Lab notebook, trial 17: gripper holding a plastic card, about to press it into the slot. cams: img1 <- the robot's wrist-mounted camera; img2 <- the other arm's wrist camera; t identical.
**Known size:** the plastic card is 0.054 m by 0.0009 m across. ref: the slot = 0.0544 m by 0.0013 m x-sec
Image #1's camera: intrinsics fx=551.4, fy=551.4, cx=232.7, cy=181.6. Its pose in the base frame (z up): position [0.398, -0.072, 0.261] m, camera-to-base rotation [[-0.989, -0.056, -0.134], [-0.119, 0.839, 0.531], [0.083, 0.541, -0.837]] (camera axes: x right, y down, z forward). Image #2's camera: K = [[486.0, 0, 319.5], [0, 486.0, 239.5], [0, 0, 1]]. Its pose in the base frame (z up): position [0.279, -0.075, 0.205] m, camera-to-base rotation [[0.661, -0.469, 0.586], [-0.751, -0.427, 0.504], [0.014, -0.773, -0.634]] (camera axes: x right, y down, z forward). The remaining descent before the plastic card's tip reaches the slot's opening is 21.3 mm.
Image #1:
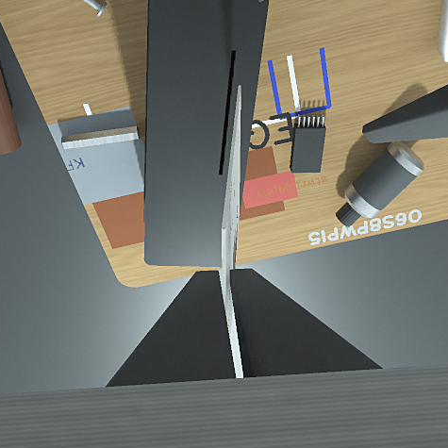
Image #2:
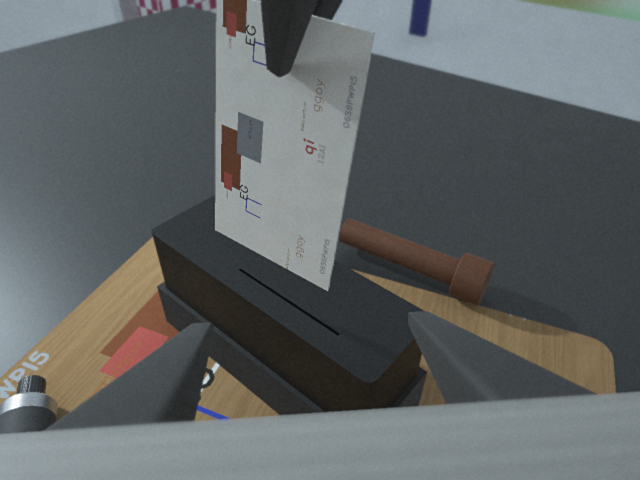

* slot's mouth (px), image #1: [226, 116]
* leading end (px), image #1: [238, 154]
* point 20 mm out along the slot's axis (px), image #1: [230, 140]
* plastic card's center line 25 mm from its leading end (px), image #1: [235, 189]
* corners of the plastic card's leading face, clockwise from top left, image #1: [238, 88], [241, 89], [239, 212], [237, 211]
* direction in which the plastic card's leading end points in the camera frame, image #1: [0.05, -0.50, 0.86]
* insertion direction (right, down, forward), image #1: [-0.08, -0.54, 0.84]
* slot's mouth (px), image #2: [286, 299]
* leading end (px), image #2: [268, 258]
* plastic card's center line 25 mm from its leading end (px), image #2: [273, 200]
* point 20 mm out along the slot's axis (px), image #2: [284, 262]
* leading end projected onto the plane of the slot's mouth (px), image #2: [271, 298]
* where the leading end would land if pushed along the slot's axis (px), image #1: [234, 128]
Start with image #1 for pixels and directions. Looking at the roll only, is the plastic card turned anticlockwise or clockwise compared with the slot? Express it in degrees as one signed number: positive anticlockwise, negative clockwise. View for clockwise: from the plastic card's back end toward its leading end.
+5.6
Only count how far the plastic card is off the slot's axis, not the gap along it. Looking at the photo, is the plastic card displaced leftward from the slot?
No
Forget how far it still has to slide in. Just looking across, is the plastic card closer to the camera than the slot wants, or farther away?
farther away
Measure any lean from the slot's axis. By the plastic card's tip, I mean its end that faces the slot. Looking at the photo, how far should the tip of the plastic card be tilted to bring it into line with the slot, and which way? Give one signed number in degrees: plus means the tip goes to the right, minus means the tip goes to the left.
-7.1°
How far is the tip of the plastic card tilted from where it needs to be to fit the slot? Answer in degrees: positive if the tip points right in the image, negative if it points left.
+7.1°
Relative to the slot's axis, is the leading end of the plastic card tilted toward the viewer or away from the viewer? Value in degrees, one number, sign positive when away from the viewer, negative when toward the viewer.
+3.7
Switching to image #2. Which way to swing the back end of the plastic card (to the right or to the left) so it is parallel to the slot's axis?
left
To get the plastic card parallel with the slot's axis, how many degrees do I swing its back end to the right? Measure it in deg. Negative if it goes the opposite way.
-6.9
